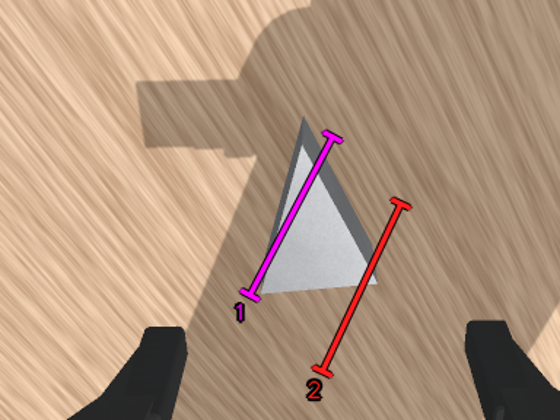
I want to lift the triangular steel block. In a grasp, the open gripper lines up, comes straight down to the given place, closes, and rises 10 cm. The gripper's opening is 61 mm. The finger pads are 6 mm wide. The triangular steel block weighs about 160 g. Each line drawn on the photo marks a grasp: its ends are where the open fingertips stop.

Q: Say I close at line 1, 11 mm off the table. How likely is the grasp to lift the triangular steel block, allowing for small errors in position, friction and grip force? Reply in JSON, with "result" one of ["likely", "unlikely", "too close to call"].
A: {"result": "likely"}
